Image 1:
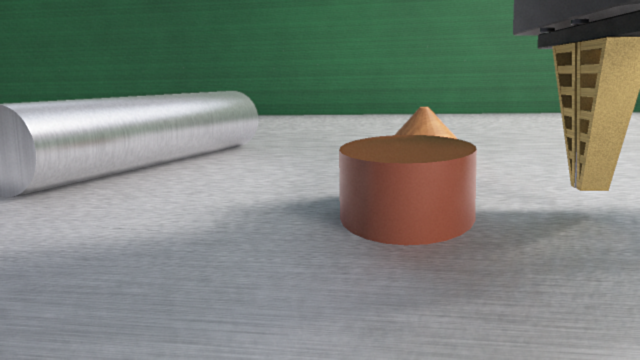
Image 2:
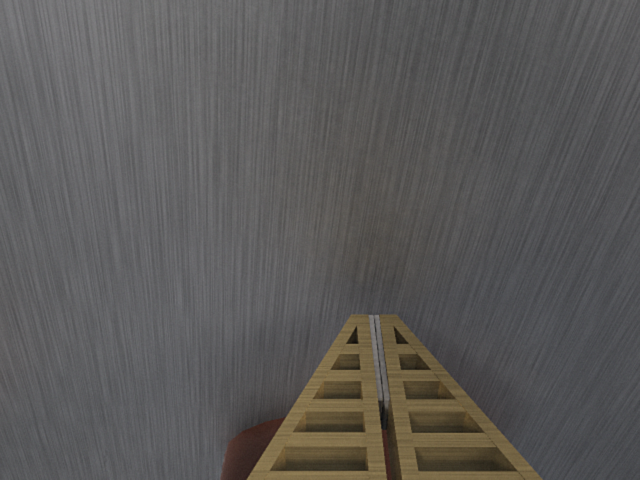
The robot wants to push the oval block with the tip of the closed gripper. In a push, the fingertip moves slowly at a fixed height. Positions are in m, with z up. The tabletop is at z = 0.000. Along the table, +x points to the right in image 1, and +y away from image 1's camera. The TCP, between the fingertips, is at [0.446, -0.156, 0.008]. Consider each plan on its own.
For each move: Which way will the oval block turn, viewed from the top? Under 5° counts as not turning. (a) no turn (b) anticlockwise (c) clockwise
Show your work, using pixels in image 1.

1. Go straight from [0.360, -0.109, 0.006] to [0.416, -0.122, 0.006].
Center of mass: [406, 179]
Path: [333, 177] to [476, 179]
Looking along the push, its line passes 0.036 m left of the center of mass.
Pushing on the left turns it clockwise.
Answer: c

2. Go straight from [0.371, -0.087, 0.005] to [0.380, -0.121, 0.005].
Center of mass: [406, 179]
Path: [358, 171] to [385, 183]
Looking along the push, its line passes 0.004 m left of the center of mass.
That leaves almost no lever to turn it.
Answer: a

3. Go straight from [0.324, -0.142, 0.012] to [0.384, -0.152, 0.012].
Center of mass: [406, 179]
Path: [238, 178] to [404, 179]
The line of the push goes through the center of mass.
That leaves almost no lever to turn it.
Answer: a

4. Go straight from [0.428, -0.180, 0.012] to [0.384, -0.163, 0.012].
Center of mass: [406, 179]
Path: [563, 189] to [410, 183]
Looking along the push, its line passes 0.010 m left of the center of mass.
Pushing on the left turns it clockwise.
Answer: c

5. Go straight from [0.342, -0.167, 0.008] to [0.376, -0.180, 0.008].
Center of mass: [406, 179]
Path: [280, 200] to [391, 207]
Looking along the push, its line passes 0.029 m right of the center of mass.
Pushing on the right turns it counterclockwise.
Answer: b
